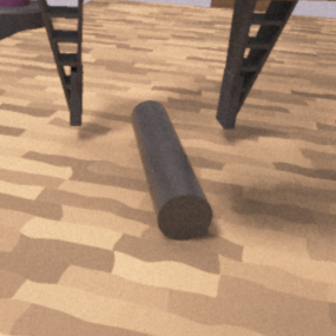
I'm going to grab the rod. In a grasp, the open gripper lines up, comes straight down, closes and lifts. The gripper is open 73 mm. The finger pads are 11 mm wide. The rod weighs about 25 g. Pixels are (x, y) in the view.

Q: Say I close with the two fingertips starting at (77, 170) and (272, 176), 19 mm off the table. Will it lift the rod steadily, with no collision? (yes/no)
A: no
